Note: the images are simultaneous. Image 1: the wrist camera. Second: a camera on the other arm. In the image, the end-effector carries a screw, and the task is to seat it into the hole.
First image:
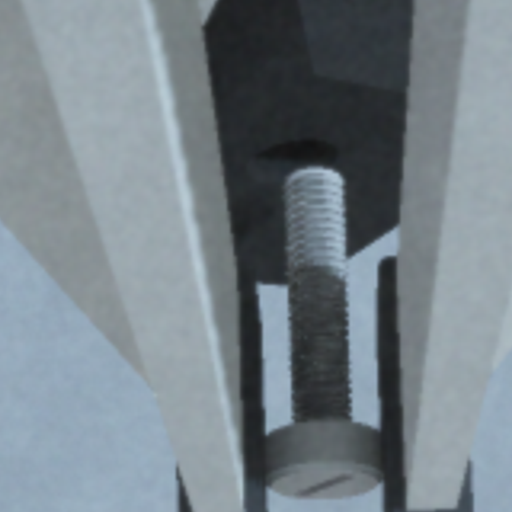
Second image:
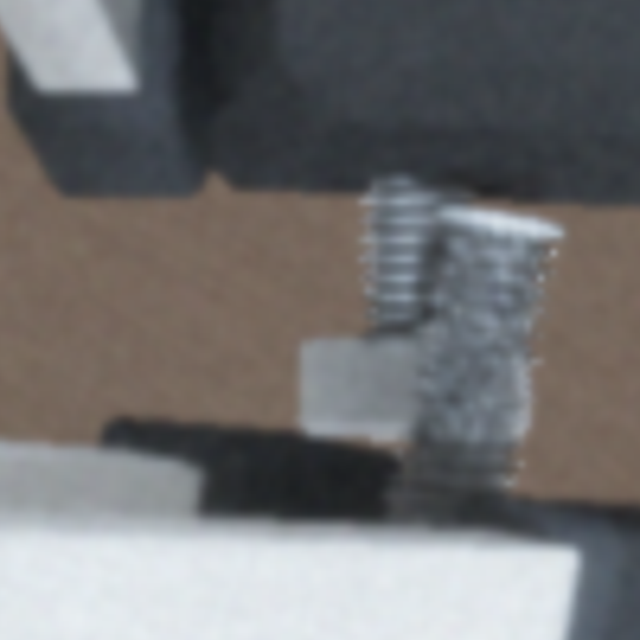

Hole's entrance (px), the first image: (292, 161)
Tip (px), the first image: (313, 180)
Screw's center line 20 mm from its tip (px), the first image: (320, 376)
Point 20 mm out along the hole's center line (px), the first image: (331, 353)
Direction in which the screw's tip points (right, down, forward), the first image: [-0.04, -0.99, 0.17]
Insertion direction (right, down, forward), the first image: [-0.19, -0.97, 0.15]
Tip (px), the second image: (501, 216)
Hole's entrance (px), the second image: (480, 158)
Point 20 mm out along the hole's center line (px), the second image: (466, 600)
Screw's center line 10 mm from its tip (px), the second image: (462, 435)
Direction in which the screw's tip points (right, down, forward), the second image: [0.18, -0.98, -0.06]
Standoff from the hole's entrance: 3 mm
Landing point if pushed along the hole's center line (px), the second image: (502, 156)
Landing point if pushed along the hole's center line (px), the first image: (308, 155)
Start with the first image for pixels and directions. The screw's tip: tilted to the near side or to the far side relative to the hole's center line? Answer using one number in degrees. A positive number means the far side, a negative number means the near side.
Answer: 1.4
